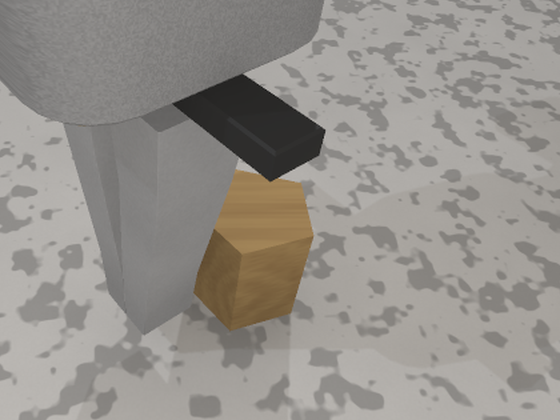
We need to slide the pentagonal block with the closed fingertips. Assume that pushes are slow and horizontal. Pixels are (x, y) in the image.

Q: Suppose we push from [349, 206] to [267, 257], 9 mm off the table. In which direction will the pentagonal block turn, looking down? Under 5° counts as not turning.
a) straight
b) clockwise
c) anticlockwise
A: a

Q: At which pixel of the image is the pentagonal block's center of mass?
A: [248, 251]
